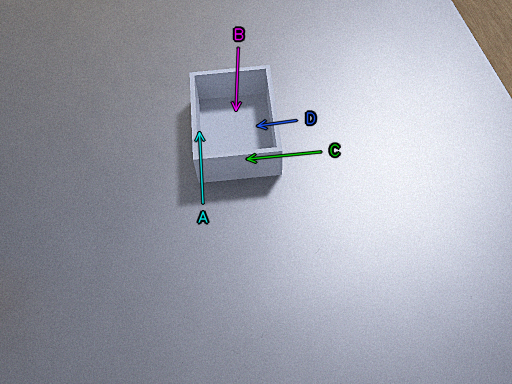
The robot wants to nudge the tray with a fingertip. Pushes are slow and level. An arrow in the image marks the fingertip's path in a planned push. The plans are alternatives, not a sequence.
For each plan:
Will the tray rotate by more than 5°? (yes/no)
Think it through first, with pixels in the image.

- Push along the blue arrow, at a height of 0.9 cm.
Center of mass: [235, 125]
Path: [296, 120] to [257, 125]
The line of the push goes through the center of mass.
That leaves almost no lever to turn it.
Answer: no

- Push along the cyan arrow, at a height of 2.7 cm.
Center of mass: [235, 125]
Path: [202, 203] to [199, 132]
Looking along the push, its line passes 3.0 cm left of the center of mass.
Pushing on the left turns it clockwise.
Answer: yes

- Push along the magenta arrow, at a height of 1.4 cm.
Center of mass: [235, 125]
Path: [238, 48] to [236, 110]
The line of the push goes through the center of mass.
That leaves almost no lever to turn it.
Answer: no
